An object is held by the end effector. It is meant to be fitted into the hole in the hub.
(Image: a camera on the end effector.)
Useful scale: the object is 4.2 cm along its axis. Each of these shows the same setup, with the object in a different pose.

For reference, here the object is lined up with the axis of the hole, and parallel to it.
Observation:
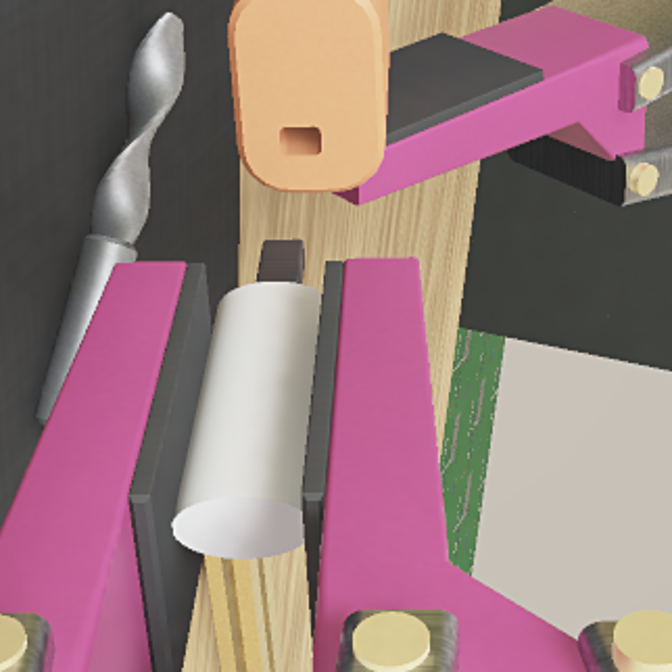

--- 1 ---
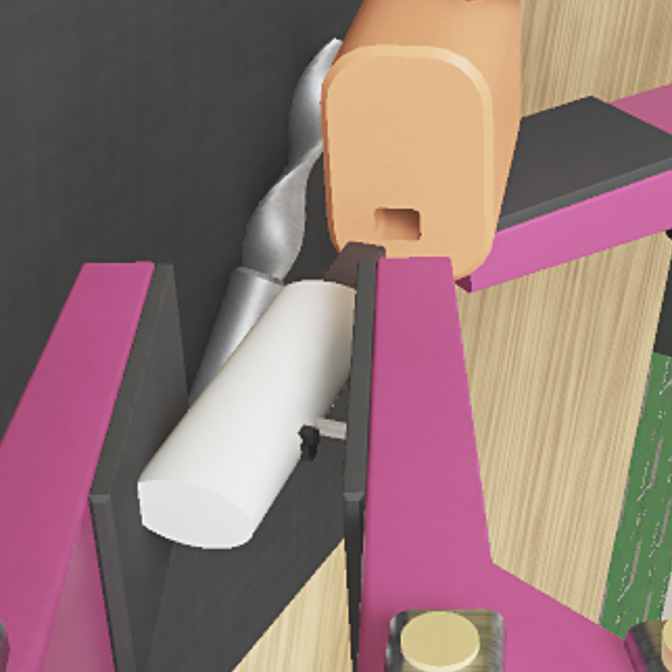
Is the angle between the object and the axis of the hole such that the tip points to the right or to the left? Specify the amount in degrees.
Right, 8°
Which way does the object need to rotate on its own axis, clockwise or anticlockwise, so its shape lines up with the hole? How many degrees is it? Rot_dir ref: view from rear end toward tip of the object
Anticlockwise, 2°
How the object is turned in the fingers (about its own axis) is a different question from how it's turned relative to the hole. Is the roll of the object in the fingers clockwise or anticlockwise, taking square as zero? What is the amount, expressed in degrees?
Clockwise, 2°
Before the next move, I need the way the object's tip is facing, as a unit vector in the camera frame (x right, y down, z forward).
[0.33, -0.46, 0.83]

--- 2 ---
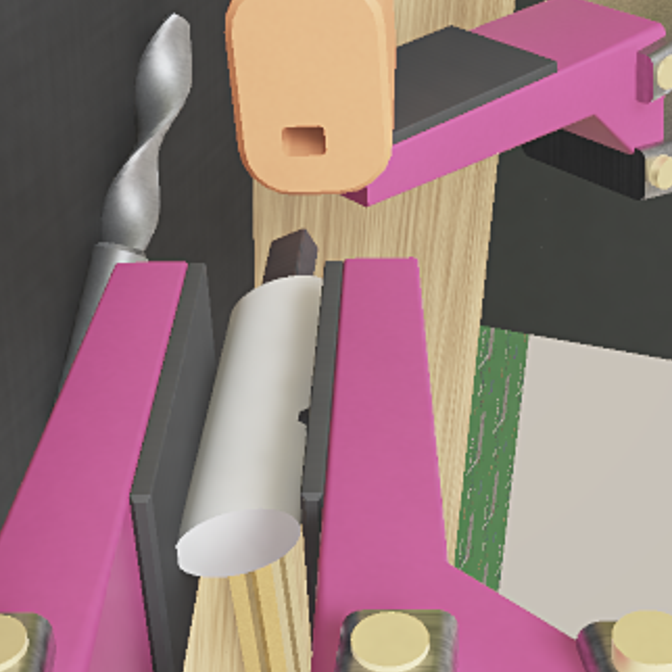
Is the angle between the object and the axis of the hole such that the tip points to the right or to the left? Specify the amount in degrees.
Right, 2°
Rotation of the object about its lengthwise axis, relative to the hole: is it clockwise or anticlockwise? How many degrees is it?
Anticlockwise, 24°
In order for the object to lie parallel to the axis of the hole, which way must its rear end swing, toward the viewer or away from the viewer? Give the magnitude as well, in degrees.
Toward, 3°
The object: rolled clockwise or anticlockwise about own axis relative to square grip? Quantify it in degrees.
Anticlockwise, 25°
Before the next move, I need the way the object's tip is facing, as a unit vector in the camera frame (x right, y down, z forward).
[0.07, -0.53, 0.84]

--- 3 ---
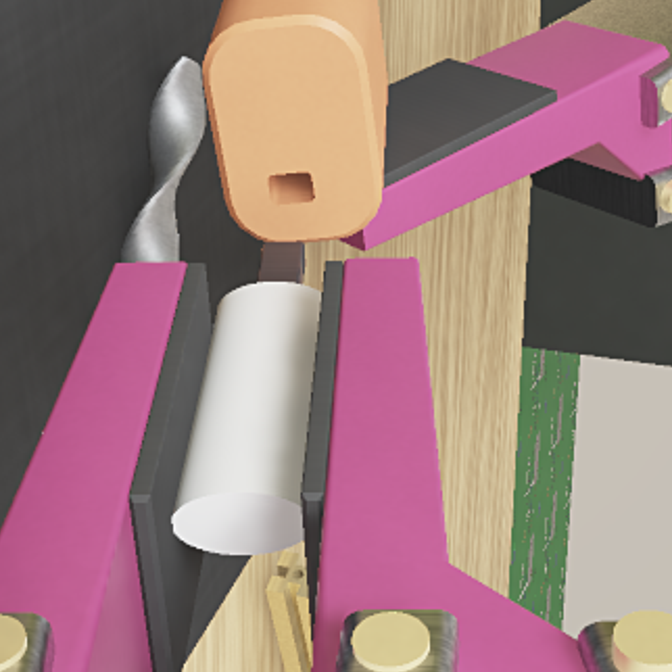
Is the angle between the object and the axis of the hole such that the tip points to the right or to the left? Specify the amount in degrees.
0°
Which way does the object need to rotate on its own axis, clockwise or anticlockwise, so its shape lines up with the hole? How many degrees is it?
Anticlockwise, 5°
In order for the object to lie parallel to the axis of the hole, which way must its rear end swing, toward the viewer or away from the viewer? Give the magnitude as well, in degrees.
0°
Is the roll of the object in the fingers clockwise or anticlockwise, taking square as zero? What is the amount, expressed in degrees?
0°
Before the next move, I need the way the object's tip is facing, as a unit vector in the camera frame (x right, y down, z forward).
[0.04, -0.47, 0.88]

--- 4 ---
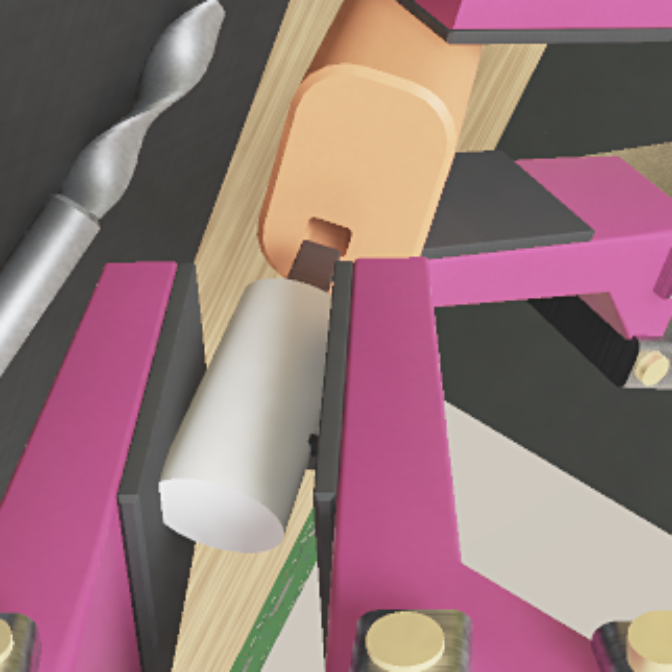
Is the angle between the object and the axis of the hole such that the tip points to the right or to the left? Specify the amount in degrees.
0°
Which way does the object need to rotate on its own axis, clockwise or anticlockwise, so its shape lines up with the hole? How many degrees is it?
0°
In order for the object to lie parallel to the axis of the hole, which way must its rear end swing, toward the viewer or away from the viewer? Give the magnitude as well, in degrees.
0°
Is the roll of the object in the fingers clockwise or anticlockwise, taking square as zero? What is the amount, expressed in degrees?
Clockwise, 18°
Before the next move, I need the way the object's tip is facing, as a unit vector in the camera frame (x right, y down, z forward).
[0.17, -0.45, 0.88]

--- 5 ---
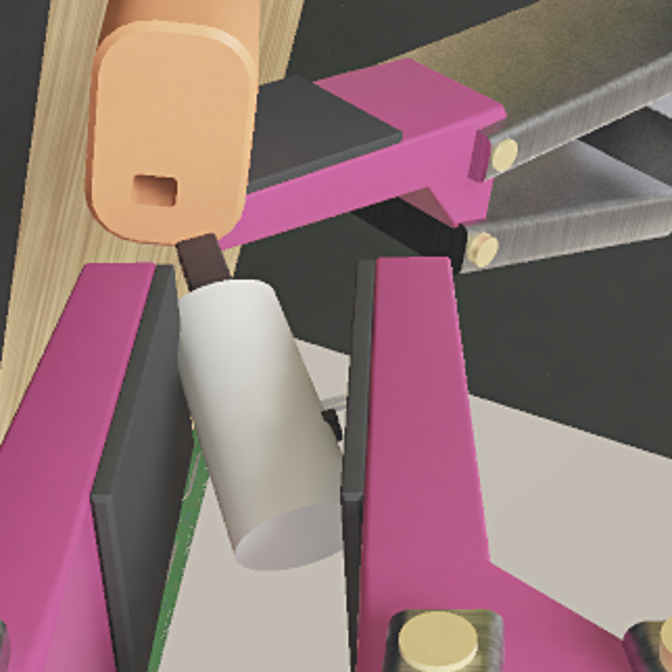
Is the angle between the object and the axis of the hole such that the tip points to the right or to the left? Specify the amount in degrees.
Left, 13°
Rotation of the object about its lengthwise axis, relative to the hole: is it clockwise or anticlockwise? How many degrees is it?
Anticlockwise, 16°
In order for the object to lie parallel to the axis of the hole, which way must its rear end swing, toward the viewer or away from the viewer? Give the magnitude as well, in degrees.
0°
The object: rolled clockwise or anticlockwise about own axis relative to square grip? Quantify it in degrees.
Anticlockwise, 5°
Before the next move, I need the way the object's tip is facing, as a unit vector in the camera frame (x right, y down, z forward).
[-0.27, -0.52, 0.81]

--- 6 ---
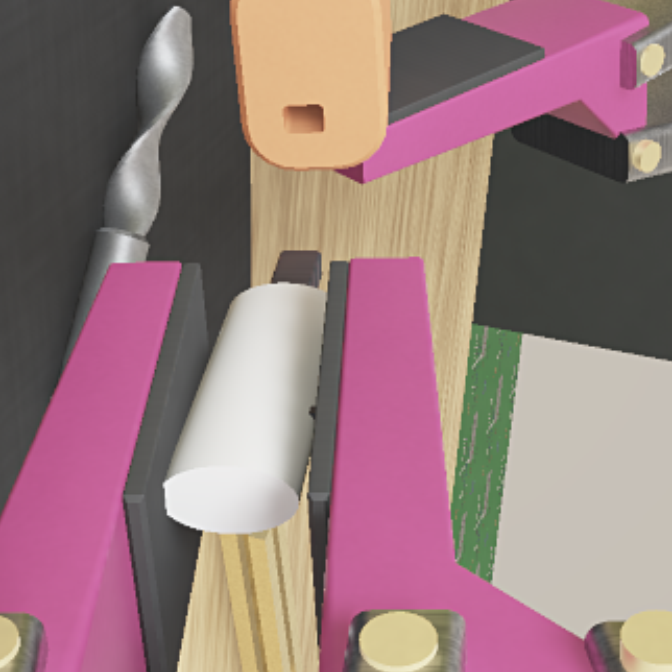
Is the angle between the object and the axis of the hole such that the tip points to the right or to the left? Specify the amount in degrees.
Right, 4°
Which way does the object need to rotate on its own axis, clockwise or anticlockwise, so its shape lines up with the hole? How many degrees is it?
Anticlockwise, 1°
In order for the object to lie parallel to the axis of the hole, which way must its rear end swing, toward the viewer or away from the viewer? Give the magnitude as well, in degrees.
Away, 4°
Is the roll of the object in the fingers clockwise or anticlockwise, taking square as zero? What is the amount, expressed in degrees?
0°
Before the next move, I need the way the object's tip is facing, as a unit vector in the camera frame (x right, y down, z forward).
[0.10, -0.40, 0.91]

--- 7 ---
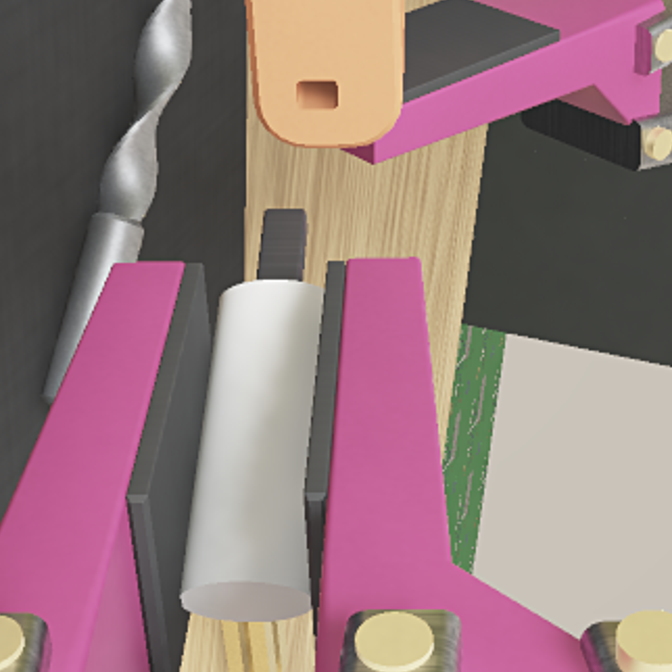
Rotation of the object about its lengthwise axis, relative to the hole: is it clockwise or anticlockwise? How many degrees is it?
0°
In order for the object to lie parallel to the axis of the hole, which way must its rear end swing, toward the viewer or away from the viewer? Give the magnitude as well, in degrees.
Toward, 17°
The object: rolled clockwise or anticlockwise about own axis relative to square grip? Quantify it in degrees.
0°
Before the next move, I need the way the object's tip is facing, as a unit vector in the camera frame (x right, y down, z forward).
[0.04, -0.72, 0.70]
